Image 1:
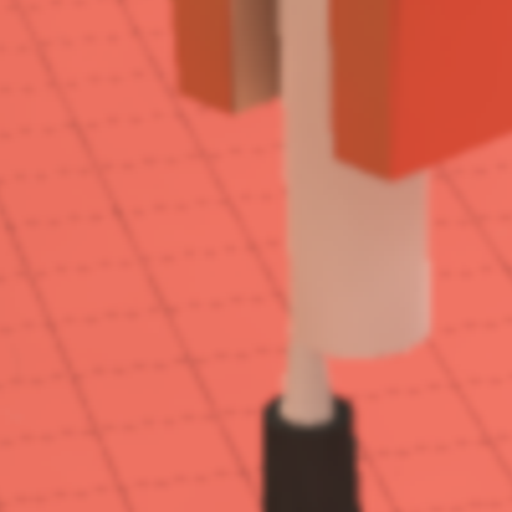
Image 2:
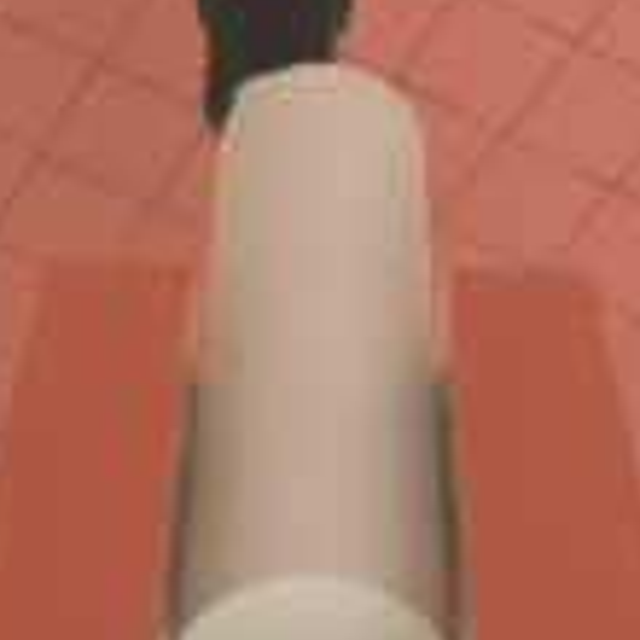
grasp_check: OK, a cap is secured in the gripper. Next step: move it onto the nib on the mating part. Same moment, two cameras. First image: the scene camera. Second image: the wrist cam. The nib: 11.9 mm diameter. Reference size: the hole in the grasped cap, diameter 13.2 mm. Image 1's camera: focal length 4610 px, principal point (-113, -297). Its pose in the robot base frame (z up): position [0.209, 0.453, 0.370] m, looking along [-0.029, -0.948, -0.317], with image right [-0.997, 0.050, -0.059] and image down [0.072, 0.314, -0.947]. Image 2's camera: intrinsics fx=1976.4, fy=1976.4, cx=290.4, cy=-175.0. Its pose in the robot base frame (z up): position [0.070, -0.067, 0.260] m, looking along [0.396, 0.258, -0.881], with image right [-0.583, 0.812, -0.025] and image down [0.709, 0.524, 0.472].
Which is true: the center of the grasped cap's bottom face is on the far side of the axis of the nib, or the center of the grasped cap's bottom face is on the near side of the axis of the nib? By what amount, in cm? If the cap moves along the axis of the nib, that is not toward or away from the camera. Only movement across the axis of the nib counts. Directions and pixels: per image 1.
0.06 cm to the near side
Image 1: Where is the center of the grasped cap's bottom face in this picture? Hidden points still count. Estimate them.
(360, 328)
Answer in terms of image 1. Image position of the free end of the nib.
(305, 328)
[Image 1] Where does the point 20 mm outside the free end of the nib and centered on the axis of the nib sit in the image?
(299, 166)
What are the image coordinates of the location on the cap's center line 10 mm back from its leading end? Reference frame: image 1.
(357, 247)
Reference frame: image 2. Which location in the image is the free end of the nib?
(262, 184)
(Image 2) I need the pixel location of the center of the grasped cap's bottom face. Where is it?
(321, 144)
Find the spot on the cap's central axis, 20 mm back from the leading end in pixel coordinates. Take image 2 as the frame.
(318, 323)
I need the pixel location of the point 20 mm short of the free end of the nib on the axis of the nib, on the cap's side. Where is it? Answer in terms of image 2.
(252, 364)
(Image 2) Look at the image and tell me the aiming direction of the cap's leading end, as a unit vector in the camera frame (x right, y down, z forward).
[0.02, -0.47, 0.88]
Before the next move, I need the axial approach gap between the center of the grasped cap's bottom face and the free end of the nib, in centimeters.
0.01
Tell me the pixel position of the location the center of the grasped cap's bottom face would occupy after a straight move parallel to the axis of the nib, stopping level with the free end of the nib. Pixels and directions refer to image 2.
(321, 143)
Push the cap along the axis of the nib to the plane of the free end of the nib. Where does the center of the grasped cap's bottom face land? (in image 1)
(360, 330)
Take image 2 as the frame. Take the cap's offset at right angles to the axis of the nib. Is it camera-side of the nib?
Yes.
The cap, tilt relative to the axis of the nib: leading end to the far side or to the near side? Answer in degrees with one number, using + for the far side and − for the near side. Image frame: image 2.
0
